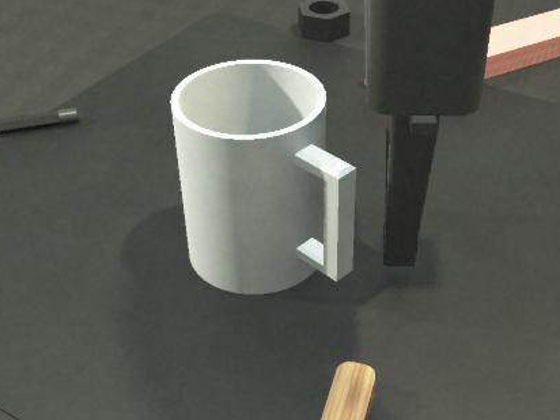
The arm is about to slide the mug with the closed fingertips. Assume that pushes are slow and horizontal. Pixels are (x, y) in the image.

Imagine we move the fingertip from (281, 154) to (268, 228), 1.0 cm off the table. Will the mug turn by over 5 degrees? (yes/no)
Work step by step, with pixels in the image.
In the image, it goes mostly down.
The center of mass is at (261, 191). Projected to the push's height, it's at (264, 237).
The push's line passes through the center of mass.
Pushing down, through the center of mass, slides it with almost no turn.
Answer: no
